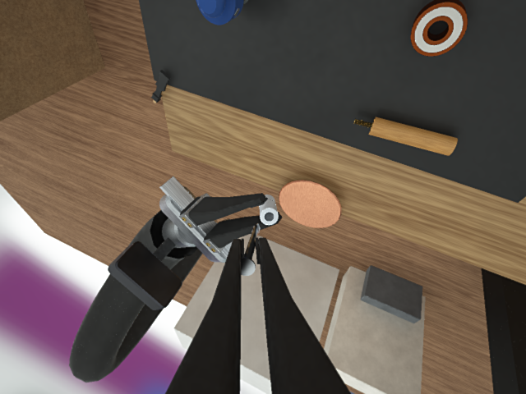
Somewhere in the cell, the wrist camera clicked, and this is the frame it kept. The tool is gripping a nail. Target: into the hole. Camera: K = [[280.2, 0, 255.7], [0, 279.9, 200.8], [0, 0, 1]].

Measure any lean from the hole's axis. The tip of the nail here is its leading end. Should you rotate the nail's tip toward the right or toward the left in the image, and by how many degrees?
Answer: Toward the left, 7°
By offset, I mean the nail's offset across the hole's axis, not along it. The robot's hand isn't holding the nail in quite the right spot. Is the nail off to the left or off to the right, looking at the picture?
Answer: It's off to the left.
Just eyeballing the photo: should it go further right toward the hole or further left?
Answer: It should go further right.
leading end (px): (257, 223)
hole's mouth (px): (269, 216)
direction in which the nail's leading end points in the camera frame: [0.12, -0.32, 0.94]
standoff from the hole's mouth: 11.0 mm
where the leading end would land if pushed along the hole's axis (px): (257, 217)
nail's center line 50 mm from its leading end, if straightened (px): (259, 265)
